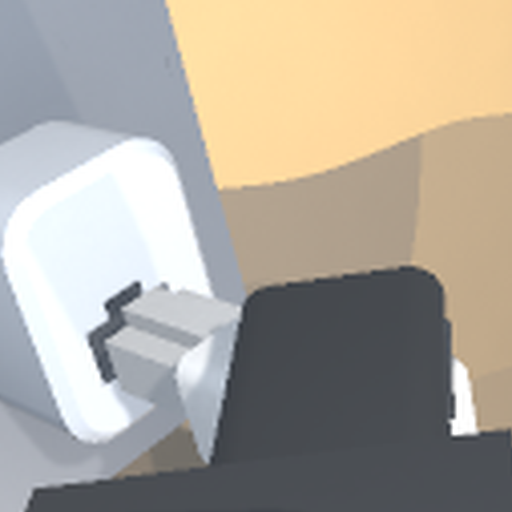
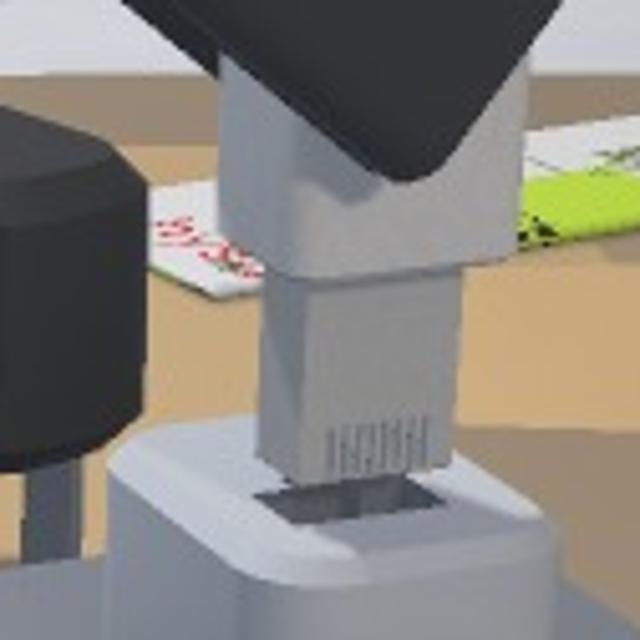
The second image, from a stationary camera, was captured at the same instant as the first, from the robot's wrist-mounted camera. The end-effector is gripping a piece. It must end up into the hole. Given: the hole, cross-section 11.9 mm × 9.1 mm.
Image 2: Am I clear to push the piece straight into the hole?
Yes. It's lined up and straight, so slide it straight in.
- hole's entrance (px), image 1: [135, 333]
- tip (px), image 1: [151, 338]
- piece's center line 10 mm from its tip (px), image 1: [211, 360]
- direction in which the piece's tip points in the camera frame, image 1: [-0.76, -0.23, 0.61]
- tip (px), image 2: [353, 463]
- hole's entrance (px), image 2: [349, 499]
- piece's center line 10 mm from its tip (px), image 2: [360, 321]
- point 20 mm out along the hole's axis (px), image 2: [364, 212]
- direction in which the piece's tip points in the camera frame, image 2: [-0.02, 0.87, 0.48]
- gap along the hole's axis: 3 mm
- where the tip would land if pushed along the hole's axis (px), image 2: [351, 499]
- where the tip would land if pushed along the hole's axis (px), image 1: [136, 333]
